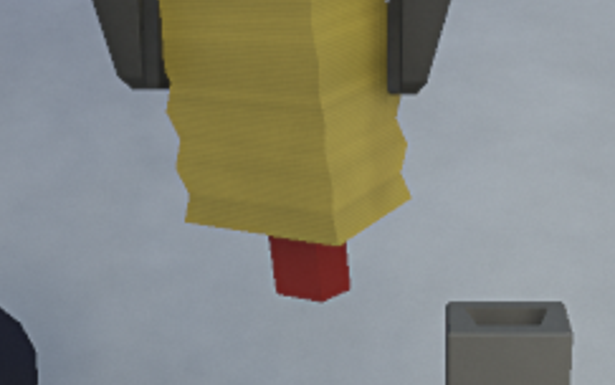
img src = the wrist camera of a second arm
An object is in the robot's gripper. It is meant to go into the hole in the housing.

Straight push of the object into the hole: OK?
Not yet. Swing the object's back end 4.1° right, pivoting on its tip. Turn it 29.1° counterclockwise, as seen from its back end. Shift the object 23.6 mm right and 6.8 mm to the near side. Then slide it straight in.
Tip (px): (309, 291)
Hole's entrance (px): (507, 316)
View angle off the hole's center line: 64.7°
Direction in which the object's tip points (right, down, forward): [0.07, 0.93, 0.37]
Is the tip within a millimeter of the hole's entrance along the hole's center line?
Yes
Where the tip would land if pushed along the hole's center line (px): (309, 295)
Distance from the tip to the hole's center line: 24.5 mm
